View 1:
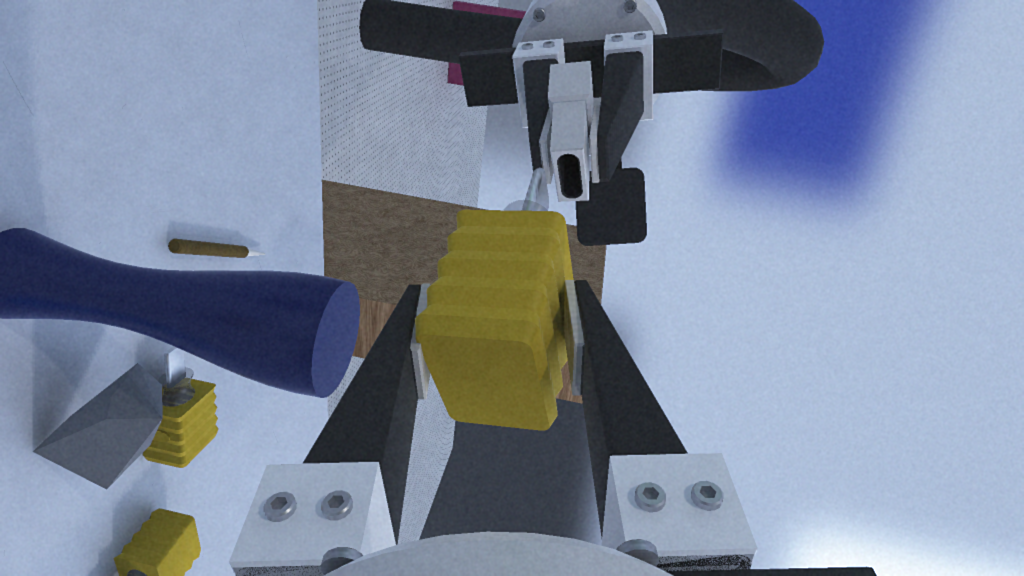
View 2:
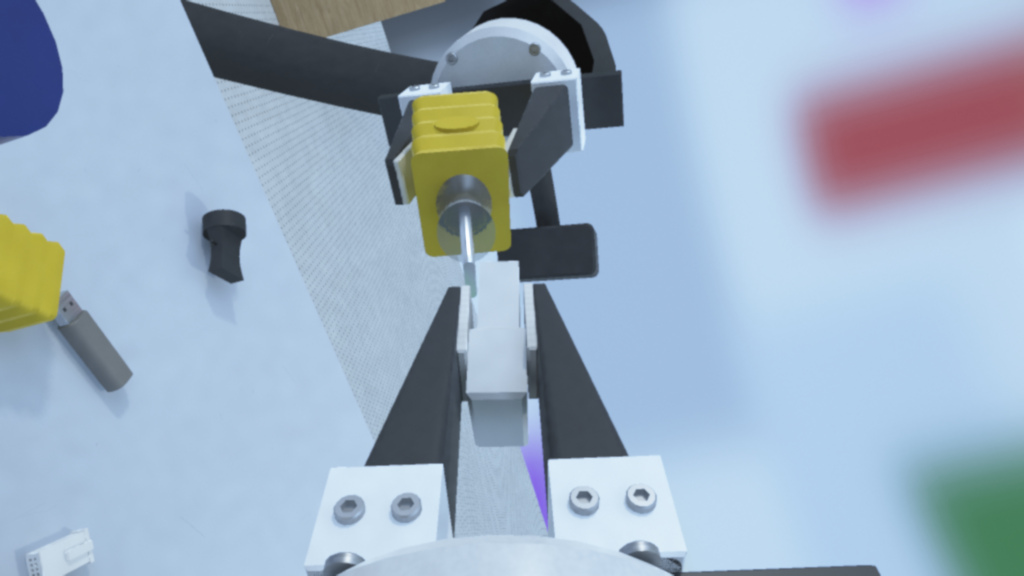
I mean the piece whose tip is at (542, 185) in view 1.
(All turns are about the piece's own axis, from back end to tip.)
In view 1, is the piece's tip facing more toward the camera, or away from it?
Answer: away
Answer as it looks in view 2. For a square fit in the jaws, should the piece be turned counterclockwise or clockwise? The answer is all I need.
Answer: counterclockwise
